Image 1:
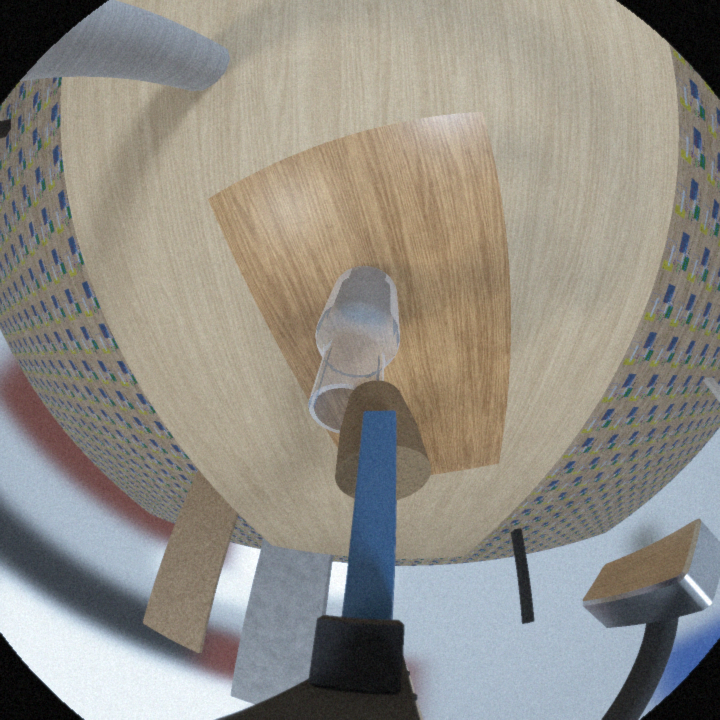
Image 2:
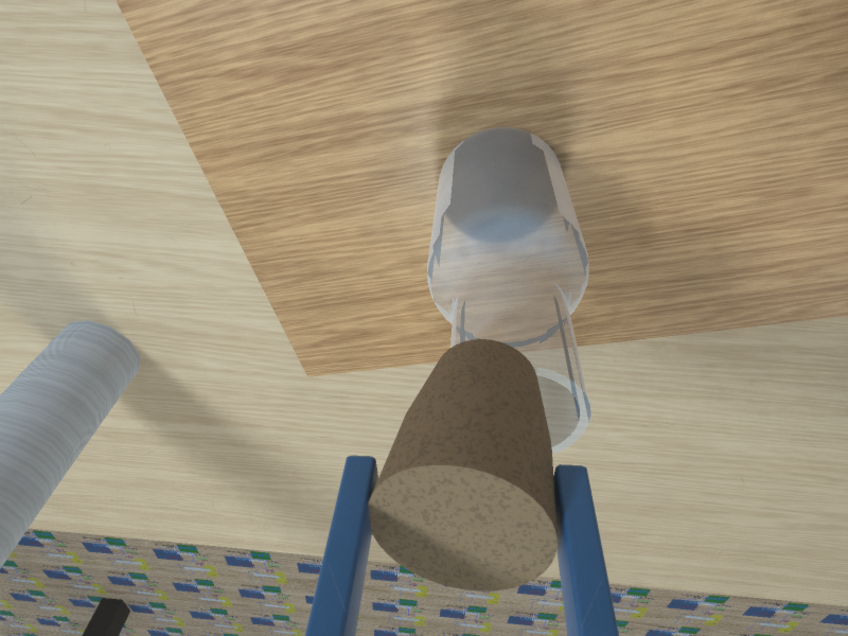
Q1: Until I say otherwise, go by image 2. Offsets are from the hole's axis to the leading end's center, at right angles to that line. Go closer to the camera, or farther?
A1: Farther.

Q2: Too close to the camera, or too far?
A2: Too close.

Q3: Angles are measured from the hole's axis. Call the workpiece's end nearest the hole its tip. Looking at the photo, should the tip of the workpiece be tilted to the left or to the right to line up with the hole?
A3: To the left.

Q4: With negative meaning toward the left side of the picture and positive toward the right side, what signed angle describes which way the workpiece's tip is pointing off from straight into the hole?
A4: +7°

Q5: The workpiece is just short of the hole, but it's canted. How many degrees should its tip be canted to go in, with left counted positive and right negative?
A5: +7°

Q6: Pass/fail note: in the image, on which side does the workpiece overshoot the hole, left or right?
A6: Left

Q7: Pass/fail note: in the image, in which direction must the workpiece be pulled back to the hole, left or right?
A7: Right

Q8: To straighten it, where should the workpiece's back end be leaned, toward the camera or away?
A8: It should be leaned away from the camera.
